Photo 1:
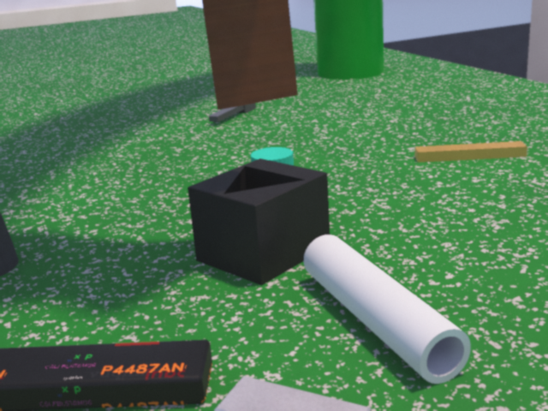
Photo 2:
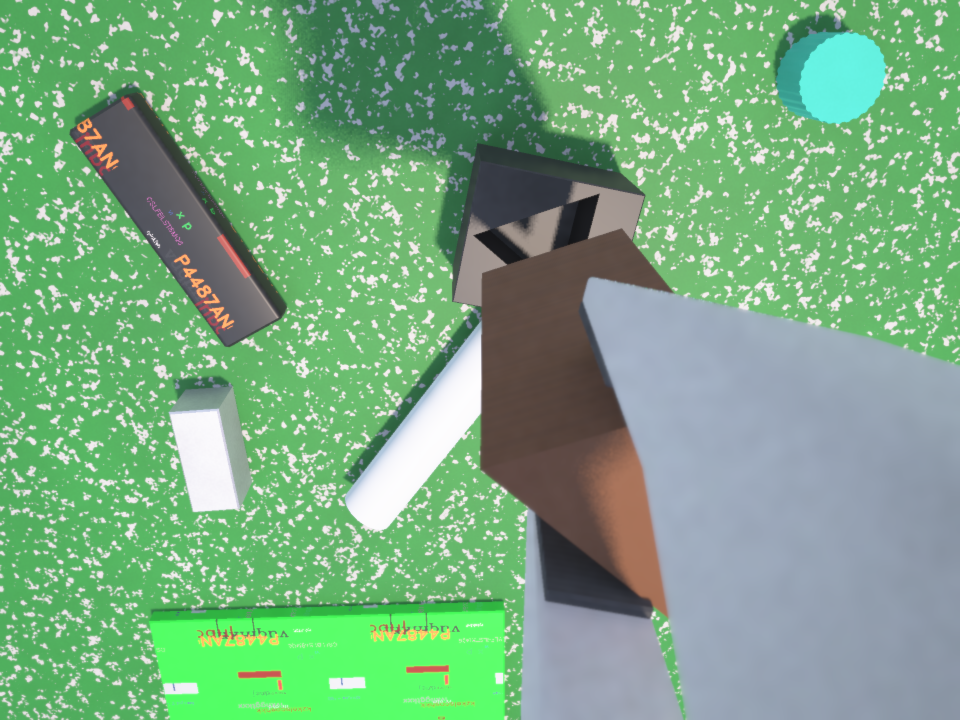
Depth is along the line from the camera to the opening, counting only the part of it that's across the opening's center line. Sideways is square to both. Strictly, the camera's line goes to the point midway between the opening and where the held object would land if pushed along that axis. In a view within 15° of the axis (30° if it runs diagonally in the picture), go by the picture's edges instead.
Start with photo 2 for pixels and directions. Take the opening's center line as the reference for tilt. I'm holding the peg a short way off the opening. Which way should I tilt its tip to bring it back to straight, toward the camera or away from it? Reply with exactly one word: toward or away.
toward
